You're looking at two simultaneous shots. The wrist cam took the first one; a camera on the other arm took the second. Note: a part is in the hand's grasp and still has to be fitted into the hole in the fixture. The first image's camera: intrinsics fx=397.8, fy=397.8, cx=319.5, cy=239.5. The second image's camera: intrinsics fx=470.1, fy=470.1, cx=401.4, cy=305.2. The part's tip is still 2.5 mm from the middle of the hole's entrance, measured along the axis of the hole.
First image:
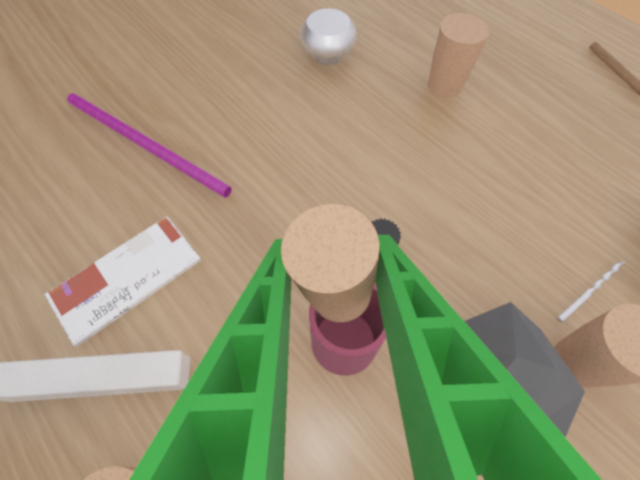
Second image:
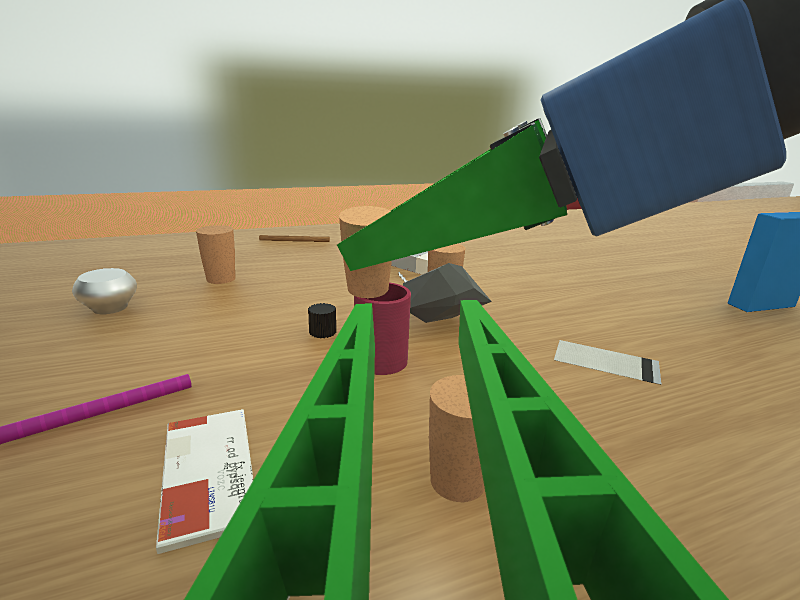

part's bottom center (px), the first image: x=340, y=292
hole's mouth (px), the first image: x=350, y=313
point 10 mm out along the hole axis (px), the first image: x=352, y=304
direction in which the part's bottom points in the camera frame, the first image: [0.12, 0.44, 0.89]
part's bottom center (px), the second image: x=368, y=288
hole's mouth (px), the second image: x=382, y=291
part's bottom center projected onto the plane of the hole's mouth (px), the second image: x=368, y=292
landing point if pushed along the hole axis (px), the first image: x=340, y=295
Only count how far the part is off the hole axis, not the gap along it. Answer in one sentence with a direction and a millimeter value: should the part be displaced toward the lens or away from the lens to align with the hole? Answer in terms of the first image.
It should be displaced 6.4 mm toward the lens.
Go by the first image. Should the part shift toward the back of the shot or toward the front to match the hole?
Toward the front
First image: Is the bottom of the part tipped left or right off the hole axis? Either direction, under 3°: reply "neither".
right
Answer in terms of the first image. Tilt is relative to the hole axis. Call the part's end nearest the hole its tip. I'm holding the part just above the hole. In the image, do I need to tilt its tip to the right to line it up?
No
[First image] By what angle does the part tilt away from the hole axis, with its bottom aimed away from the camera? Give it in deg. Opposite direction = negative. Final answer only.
3
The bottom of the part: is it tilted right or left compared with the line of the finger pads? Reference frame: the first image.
right
